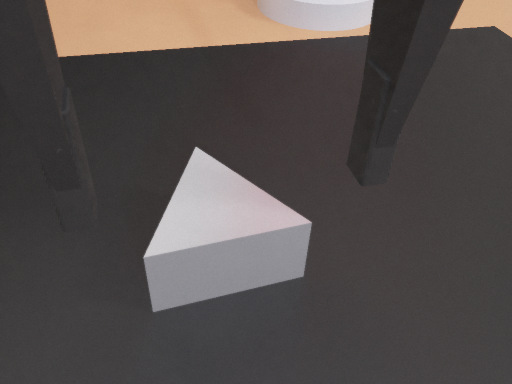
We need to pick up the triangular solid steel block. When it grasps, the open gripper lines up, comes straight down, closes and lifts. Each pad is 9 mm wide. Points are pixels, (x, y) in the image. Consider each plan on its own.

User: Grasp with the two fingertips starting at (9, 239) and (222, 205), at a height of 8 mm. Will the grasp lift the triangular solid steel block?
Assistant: No.

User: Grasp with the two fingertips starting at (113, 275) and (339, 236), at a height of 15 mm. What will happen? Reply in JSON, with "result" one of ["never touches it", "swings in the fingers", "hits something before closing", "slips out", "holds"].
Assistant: {"result": "holds"}
